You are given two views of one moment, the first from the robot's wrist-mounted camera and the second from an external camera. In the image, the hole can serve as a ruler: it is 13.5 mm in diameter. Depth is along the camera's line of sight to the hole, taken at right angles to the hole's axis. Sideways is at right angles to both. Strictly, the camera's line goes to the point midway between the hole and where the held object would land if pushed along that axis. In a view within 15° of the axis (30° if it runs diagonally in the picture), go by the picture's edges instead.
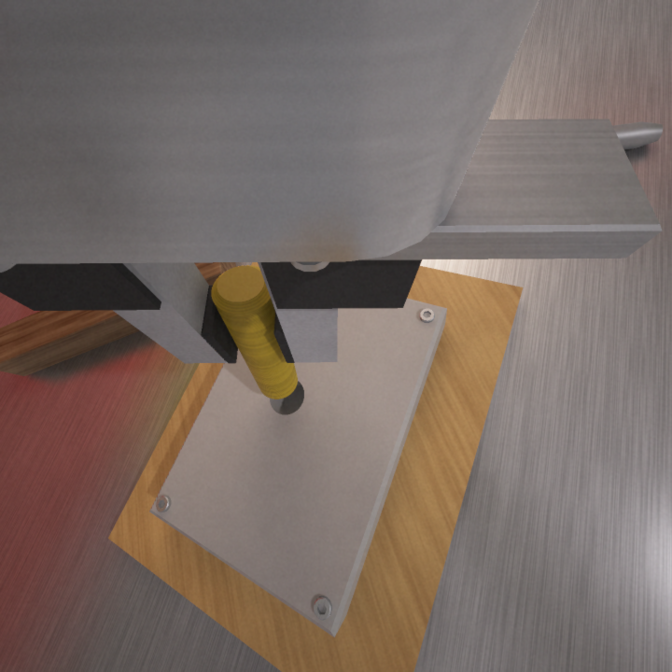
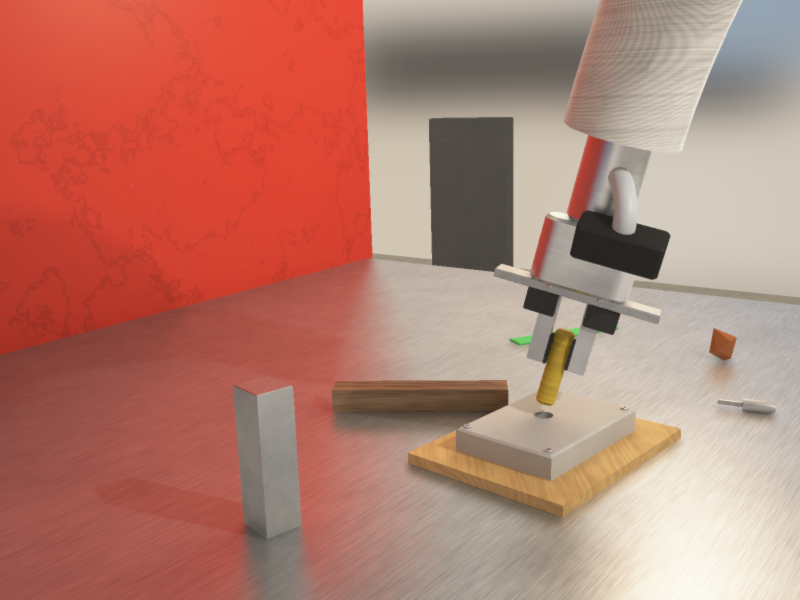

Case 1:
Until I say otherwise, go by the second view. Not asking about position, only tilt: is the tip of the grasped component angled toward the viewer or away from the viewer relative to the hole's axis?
Toward

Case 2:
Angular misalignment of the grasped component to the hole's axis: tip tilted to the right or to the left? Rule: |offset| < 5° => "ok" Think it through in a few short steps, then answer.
Tip at [544, 403]
50 mm back along its center line: [564, 334]
If it were straight, that would be at [544, 333]
The difference has a component of 20.1 px to the right
At about 1.5 px/mm, that's 20.1 / 1.5 = 13.4 mm
Its rear end leans asin(13.4 / 50) = 16° that way, so its tip points to the left
So: Left

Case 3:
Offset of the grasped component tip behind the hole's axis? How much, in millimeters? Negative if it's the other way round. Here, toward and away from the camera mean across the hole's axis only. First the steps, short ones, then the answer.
The second view: tip at [544, 403], hole at [543, 415]
The first view: tip at [278, 382], hole at [286, 396]
Let g be the gap along the axis, d the offset away from the second view's camera, and s the offset to the right in the second view
s ≈ 0.6 mm
In the second view it looks 8.2 mm out along the axis: 0.93 g + 0.36 d = 8.2
In the first view it looks -2.8 mm across the axis (down is positive): -0.8 d - 0.6 s = -2.8
Solving: g = 7.6 mm, d = 3.0 mm
So: 3.0

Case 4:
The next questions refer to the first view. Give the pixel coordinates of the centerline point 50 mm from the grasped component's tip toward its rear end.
[244, 292]

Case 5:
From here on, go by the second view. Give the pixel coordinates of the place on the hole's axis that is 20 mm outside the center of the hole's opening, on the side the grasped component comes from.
[543, 387]

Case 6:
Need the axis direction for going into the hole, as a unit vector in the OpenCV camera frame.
[0.03, 0.97, 0.23]

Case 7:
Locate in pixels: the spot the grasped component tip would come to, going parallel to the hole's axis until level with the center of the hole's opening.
[544, 413]

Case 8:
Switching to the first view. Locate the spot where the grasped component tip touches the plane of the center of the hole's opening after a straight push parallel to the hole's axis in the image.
[287, 387]

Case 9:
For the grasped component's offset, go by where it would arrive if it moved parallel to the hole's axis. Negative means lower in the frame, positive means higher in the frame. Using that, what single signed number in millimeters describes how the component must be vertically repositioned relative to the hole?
-2.8 mm

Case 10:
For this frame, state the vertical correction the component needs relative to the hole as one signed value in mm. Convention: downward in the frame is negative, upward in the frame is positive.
-2.8 mm
